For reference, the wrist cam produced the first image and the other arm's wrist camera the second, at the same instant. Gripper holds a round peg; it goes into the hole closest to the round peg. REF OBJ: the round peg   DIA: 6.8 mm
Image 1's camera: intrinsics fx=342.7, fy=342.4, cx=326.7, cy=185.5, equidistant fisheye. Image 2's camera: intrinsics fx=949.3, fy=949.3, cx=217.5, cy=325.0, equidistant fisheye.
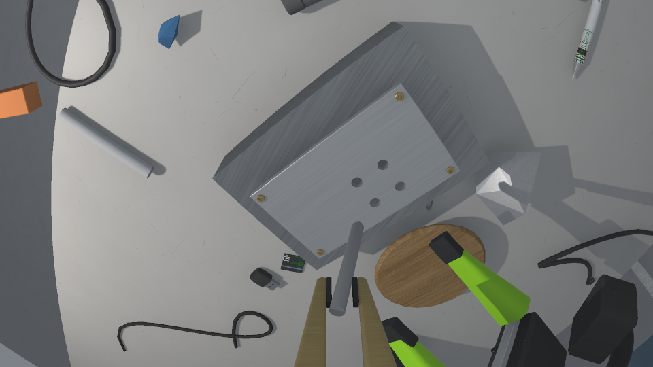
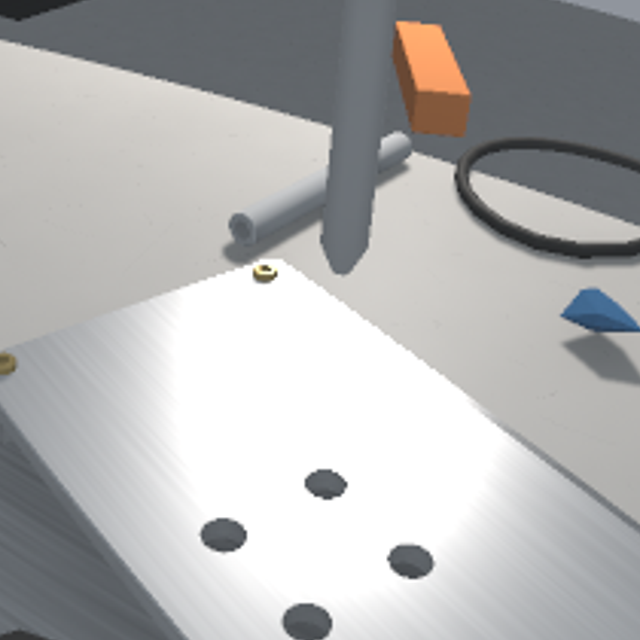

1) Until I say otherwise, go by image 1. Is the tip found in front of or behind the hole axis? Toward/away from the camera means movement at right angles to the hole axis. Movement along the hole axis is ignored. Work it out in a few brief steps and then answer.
Image 1: tip at (358, 222), hole at (357, 182)
Image 2: tip at (340, 272), hole at (325, 483)
Let g be the gap along the axis, d the offset away from image 1's camera, and s the offset to the right in image 1
s ≈ -2.1 mm
In image 1 it looks 22.2 mm out along the axis: 0.52 g + 0.85 d + 0.01 s = 22.2
In image 2 it looks 29.8 mm out along the axis: 0.72 g - 0.19 d - 0.66 s = 29.8
Solving: g = 39.9 mm, d = 1.7 mm
Answer: behind
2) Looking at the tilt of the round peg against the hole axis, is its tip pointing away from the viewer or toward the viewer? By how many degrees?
away, 3 deg
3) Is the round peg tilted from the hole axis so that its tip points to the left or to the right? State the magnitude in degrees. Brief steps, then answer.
Tip at (358, 222)
50 mm back along its center line: (342, 288)
If it were straight, that would be at (366, 290)
The difference has a component of 23.4 px to the left
At about 2.26 px/mm, that's 23.4 / 2.26 = 10.4 mm
Its back end leans asin(10.4 / 50) = 12° that way, so its tip points to the right
Answer: right, 12 deg
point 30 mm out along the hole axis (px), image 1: (360, 209)
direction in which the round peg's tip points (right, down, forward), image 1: [0.21, -0.50, 0.84]
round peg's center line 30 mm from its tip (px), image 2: (364, 60)
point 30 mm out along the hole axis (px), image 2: (348, 336)
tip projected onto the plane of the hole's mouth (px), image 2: (312, 475)
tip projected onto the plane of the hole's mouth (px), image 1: (354, 185)
